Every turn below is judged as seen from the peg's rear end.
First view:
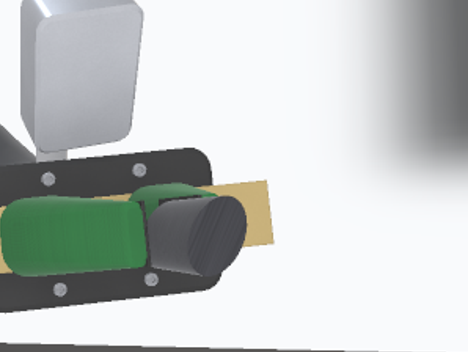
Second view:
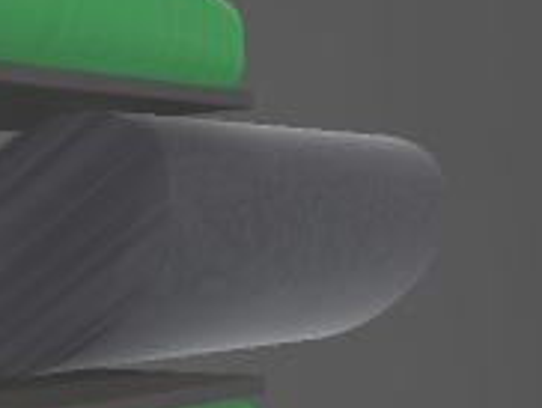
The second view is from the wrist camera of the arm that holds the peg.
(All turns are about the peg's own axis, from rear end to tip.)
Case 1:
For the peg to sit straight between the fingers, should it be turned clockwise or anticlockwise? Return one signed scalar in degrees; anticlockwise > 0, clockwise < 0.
-30.1
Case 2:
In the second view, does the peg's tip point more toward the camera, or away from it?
away
